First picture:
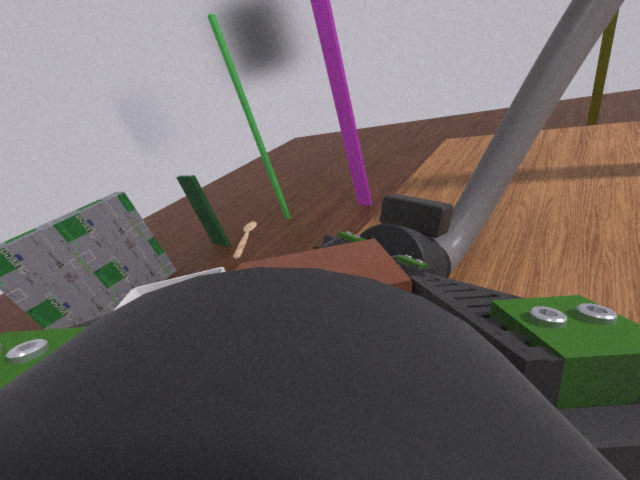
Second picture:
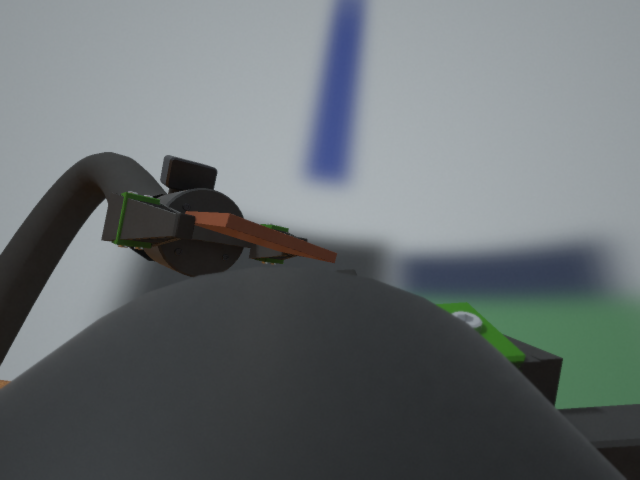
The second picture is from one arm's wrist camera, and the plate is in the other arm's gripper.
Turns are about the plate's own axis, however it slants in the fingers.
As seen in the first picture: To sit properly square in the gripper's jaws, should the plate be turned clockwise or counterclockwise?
Clockwise
